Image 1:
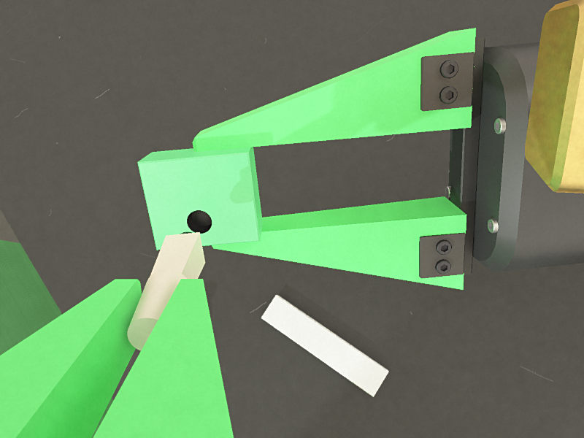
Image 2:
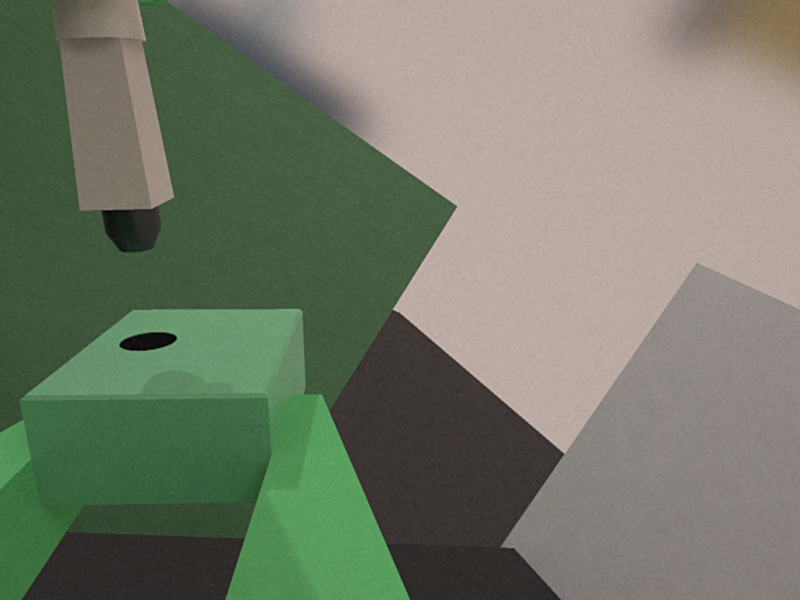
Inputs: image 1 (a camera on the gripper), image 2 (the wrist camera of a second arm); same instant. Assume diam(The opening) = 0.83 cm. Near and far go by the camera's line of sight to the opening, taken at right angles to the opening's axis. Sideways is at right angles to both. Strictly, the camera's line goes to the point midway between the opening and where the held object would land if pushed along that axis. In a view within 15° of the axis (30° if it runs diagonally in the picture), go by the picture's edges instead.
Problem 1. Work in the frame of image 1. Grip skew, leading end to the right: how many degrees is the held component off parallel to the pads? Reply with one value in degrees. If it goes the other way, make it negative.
-2
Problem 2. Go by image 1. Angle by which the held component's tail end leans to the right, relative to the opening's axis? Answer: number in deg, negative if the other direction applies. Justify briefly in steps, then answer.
Leading end at (190, 239)
30 mm back along its center line: (168, 290)
If it were straight, that would be at (163, 288)
The difference has a component of 5.7 px to the right
At about 4.18 px/mm, that's 5.7 / 4.18 = 1.4 mm
Its tail end leans asin(1.4 / 30) = 3° that way, so its leading end points to the left
Final answer: 3
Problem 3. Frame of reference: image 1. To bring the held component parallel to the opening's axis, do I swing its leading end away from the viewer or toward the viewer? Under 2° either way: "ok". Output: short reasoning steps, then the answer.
Leading end at (190, 239)
30 mm back along its center line: (168, 290)
If it were straight, that would be at (163, 288)
The difference has a component of 0.2 px away from the viewer
At about 3.57 px/mm, that's 0.2 / 3.57 = 0.1 mm
Its tail end leans asin(0.1 / 30) = 0° that way
Final answer: ok
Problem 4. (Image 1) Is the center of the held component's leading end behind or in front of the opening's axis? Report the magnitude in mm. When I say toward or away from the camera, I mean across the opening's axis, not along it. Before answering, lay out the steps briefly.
Image 1: leading end at (190, 239), opening at (199, 222)
Image 2: leading end at (137, 248), opening at (148, 341)
Let g be the gap along the axis, d the offset away from image 1's camera, and s the offset to the right in image 1
s ≈ 0.1 mm
In image 1 it looks 6.0 mm out along the axis: 0.41 g + 0.91 d = 6.0
In image 2 it looks 14.1 mm out along the axis: 0.94 g + 0.28 d - 0.18 s = 14.1
Solving: g = 15.1 mm, d = -0.2 mm
Final answer: 0.2 mm in front
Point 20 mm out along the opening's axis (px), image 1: (186, 246)
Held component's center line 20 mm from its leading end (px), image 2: (114, 110)
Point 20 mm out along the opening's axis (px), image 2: (133, 215)
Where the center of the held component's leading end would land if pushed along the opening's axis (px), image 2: (148, 341)
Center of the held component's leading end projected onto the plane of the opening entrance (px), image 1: (199, 222)
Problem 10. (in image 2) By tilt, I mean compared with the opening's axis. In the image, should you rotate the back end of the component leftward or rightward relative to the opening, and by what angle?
Rightward, 2°
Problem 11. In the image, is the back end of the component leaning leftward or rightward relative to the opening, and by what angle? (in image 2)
Leftward, 2°
